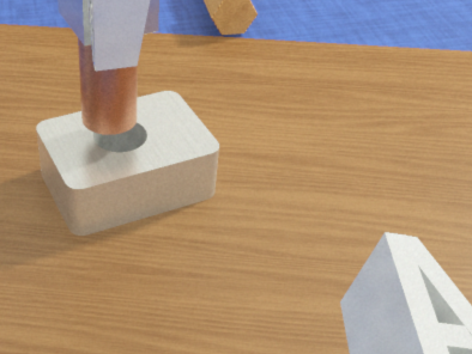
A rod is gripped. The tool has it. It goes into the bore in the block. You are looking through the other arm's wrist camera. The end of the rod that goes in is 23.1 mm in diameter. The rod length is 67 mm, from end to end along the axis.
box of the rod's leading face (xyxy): [81, 103, 136, 134]
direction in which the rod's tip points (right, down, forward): [0.00, 0.76, 0.65]
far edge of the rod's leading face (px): (109, 103)
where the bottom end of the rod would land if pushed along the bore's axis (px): (109, 137)
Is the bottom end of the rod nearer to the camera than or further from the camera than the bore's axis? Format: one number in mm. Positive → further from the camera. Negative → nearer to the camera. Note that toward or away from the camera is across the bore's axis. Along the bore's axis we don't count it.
-1.2
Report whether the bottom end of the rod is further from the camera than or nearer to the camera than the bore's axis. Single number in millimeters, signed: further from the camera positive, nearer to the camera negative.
-1.2
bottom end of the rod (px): (109, 118)
